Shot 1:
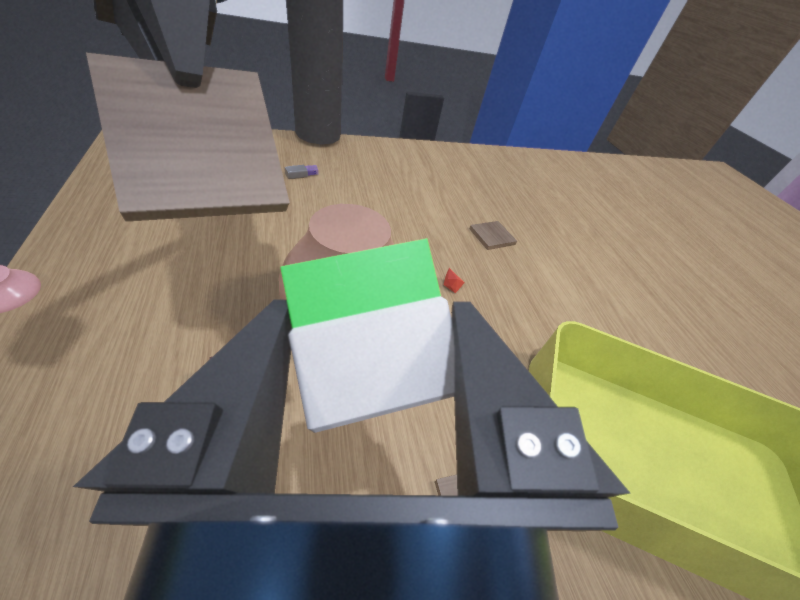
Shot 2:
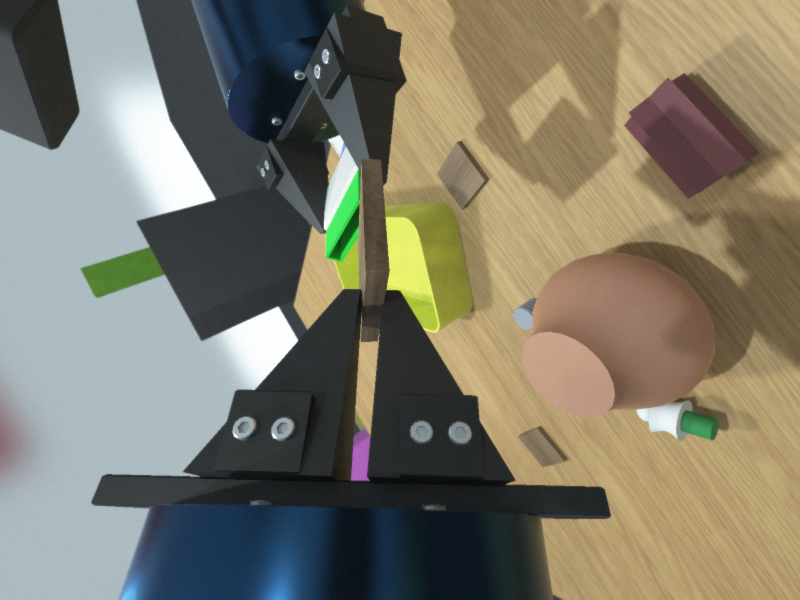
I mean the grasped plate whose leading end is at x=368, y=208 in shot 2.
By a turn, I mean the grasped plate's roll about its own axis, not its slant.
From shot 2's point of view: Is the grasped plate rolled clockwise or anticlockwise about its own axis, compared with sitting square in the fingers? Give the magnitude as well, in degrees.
7 degrees clockwise

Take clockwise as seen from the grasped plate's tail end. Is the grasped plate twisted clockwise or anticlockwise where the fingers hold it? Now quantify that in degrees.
7 degrees clockwise

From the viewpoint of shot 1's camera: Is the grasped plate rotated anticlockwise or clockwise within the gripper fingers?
Anticlockwise

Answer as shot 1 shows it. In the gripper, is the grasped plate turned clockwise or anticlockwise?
Anticlockwise
